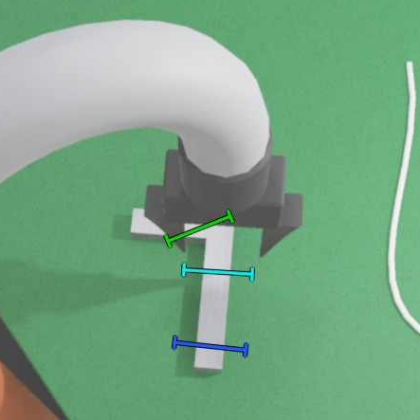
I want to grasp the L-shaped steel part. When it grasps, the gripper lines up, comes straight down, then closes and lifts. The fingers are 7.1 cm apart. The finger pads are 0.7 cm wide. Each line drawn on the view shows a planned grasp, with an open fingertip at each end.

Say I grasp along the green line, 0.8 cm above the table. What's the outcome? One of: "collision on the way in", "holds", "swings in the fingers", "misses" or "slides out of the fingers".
collision on the way in
